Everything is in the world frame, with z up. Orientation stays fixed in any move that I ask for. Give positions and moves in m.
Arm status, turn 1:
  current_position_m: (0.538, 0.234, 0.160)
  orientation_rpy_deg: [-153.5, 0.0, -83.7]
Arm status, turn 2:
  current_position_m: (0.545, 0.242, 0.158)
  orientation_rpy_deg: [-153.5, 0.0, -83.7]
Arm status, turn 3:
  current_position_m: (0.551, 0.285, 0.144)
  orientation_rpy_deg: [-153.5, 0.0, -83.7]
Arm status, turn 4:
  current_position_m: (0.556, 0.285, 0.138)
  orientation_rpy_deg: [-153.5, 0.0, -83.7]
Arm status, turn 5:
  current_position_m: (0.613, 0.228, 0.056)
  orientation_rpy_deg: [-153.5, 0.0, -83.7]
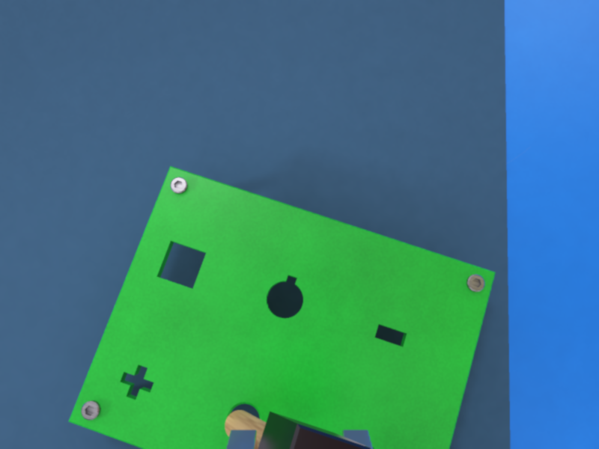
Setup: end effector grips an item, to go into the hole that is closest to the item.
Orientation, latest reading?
[-153.5, 0.0, -83.7]

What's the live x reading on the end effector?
0.613
